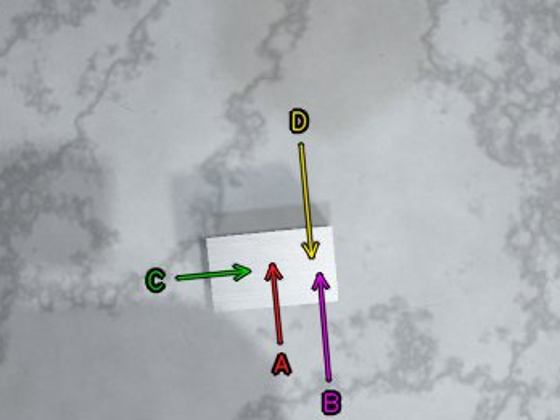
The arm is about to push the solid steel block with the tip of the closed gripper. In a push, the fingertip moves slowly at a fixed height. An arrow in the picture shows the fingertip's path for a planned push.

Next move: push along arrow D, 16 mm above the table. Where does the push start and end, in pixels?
From (301, 144) to (311, 256)

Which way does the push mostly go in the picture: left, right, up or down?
down

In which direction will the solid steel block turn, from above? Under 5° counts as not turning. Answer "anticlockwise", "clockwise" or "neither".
clockwise
